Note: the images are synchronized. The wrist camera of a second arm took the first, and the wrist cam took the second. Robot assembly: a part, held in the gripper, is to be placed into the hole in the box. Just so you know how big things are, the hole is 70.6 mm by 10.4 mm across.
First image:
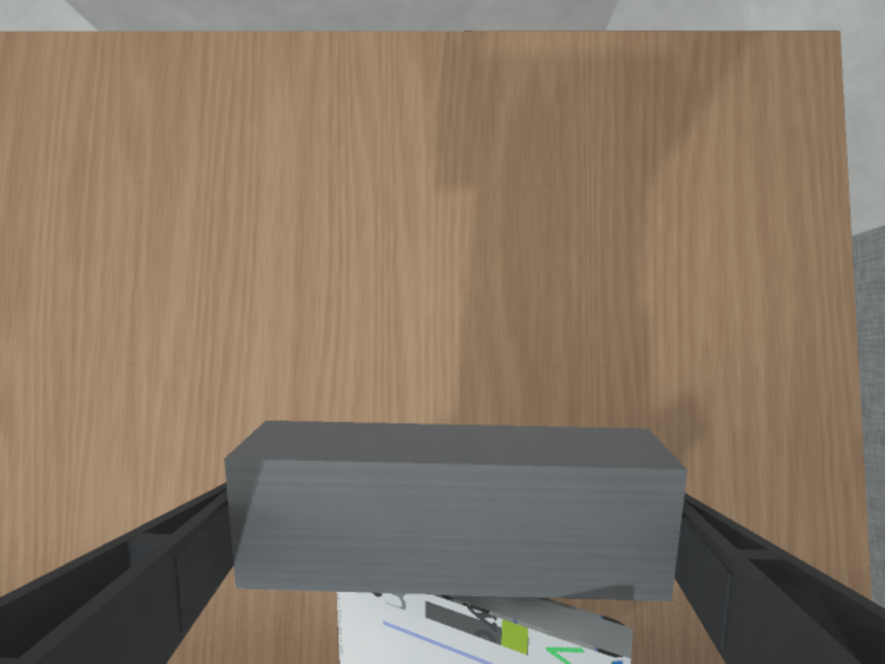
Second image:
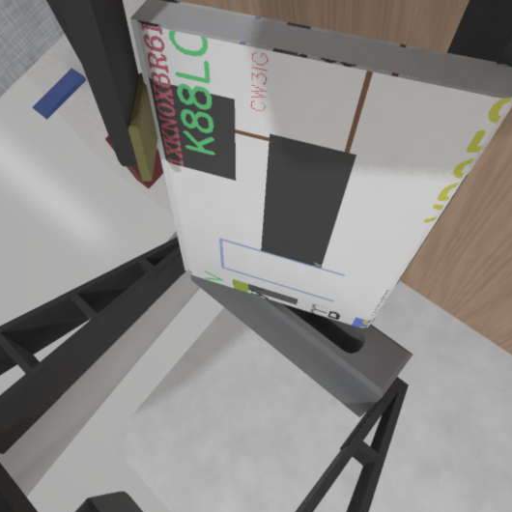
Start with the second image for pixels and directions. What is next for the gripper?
Roll the part 22.1° clockwise, as seen from its tail end. Move the part 2 mm to the right and 2 mm away from the viewer. Then slide it straight in.
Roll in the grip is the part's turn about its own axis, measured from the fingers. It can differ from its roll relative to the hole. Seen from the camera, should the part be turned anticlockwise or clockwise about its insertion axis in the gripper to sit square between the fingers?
Anticlockwise
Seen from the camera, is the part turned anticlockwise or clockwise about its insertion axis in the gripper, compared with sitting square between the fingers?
Clockwise
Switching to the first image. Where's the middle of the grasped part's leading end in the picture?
(468, 589)
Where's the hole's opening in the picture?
(467, 570)
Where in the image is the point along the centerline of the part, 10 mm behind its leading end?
(467, 626)
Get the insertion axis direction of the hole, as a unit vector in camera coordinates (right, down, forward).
[0.01, -0.98, -0.19]
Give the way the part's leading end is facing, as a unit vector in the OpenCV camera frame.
[0.01, -0.98, -0.19]
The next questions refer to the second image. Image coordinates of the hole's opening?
(282, 287)
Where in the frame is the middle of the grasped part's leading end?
(277, 289)
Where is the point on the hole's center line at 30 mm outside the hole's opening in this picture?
(290, 241)
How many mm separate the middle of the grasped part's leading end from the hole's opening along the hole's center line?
3 mm
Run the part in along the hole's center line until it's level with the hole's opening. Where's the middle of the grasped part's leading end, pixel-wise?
(276, 292)
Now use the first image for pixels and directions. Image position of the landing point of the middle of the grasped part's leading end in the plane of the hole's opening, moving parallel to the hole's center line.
(468, 579)
